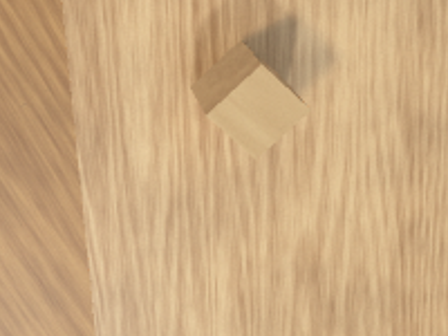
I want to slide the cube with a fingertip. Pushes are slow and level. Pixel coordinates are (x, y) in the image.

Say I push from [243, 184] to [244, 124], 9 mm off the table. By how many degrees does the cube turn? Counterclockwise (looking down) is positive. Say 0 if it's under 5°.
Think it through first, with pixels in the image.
In the image, it goes mostly up.
The center of mass is at [248, 98]. Projected to the push's height, it's at [245, 94].
The push's line passes through the center of mass.
Pushing up, through the center of mass, slides it with almost no turn.
Answer: 0
